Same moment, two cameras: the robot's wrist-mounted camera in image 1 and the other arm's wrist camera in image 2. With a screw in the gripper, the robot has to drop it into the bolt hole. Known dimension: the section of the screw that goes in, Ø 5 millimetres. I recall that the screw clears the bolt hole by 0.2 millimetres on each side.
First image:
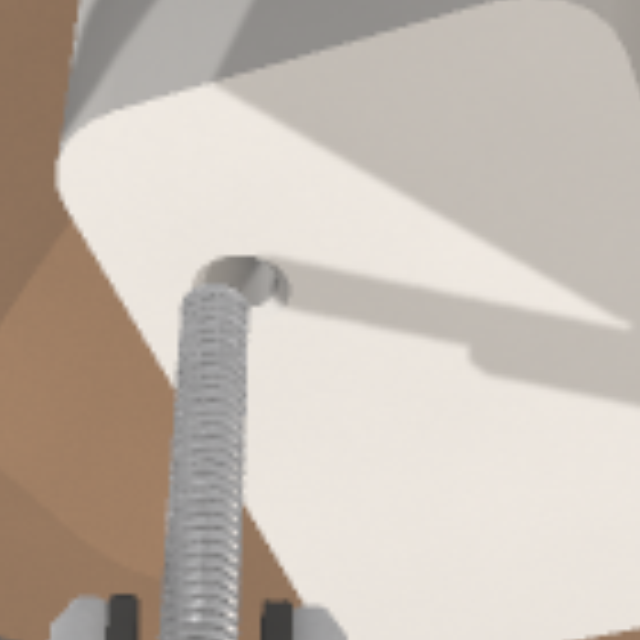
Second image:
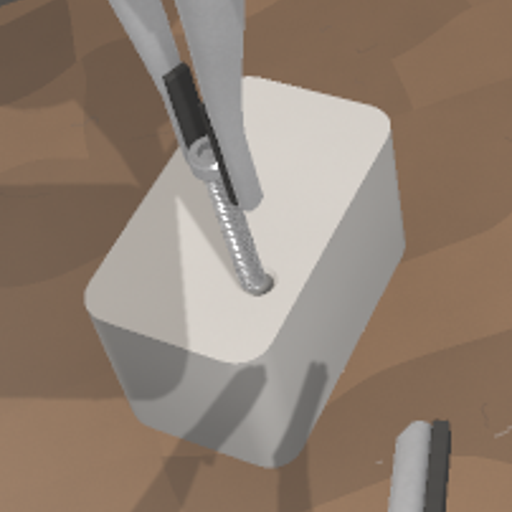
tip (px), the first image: (215, 306)
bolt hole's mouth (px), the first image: (240, 290)
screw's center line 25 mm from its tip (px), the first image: (201, 575)
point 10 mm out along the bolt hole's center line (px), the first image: (236, 391)
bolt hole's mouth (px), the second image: (259, 280)
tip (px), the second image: (252, 280)
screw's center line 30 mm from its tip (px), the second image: (218, 178)
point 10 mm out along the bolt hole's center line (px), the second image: (250, 248)
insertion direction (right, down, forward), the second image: [0.02, 0.61, 0.79]
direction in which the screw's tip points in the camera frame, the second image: [0.05, 0.59, 0.80]
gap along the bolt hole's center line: 0.39 cm
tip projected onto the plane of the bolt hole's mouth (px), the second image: (256, 292)
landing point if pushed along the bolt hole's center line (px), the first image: (217, 268)
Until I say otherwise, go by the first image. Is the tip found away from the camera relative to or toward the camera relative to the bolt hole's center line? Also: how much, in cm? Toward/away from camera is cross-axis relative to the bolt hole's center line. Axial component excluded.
toward, 0.22 cm
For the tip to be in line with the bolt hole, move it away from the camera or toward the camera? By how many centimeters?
away, 0.22 cm
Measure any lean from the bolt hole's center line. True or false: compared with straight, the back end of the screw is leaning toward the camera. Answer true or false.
true
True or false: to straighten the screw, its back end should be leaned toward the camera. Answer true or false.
false
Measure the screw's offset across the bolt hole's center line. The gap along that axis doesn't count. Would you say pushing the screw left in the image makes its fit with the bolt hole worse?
Yes
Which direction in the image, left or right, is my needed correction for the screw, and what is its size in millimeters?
Right, 1.8 mm
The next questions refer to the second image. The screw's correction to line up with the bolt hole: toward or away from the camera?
Away
